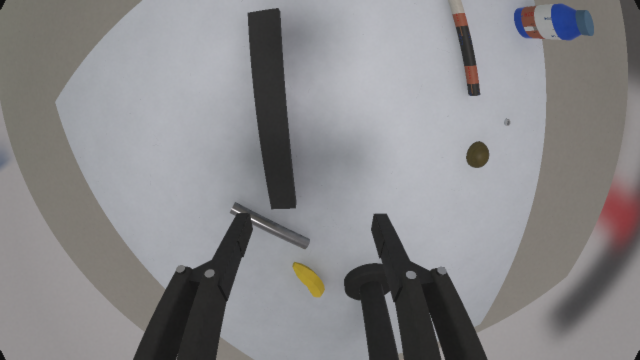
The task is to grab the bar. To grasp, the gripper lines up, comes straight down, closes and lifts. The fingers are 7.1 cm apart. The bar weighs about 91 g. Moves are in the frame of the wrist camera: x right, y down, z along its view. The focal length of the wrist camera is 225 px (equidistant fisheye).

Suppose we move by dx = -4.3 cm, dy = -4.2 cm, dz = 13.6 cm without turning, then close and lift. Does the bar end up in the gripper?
Yes.
